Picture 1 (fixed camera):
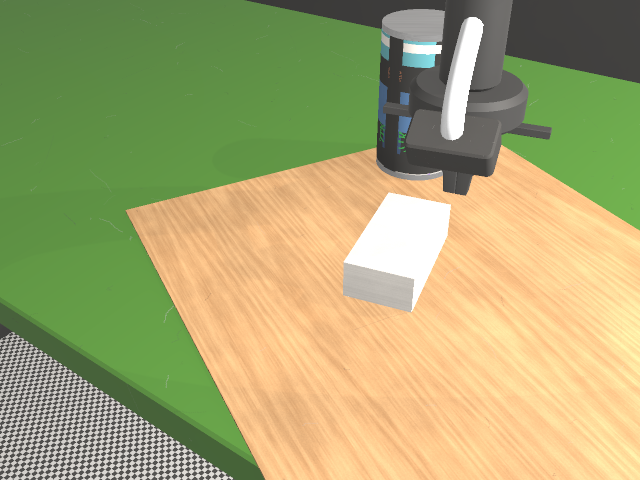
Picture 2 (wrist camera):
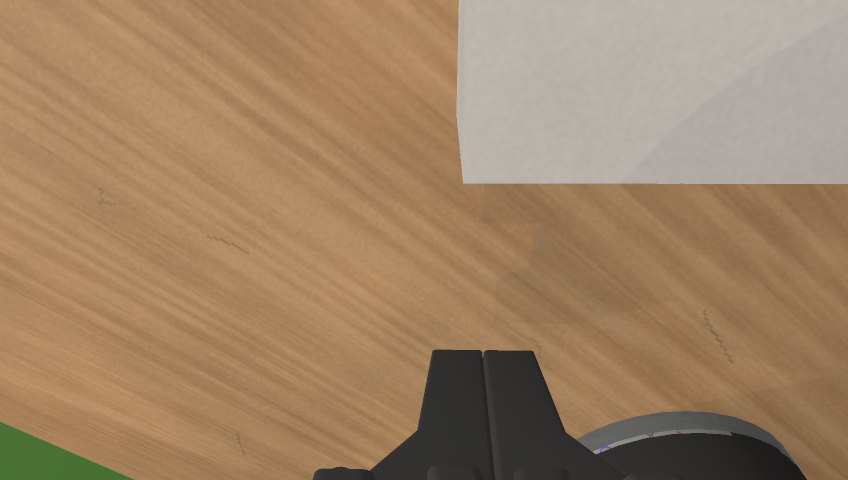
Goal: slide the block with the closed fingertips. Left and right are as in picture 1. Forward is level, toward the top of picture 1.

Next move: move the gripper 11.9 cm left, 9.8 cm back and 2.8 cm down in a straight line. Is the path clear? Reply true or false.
false
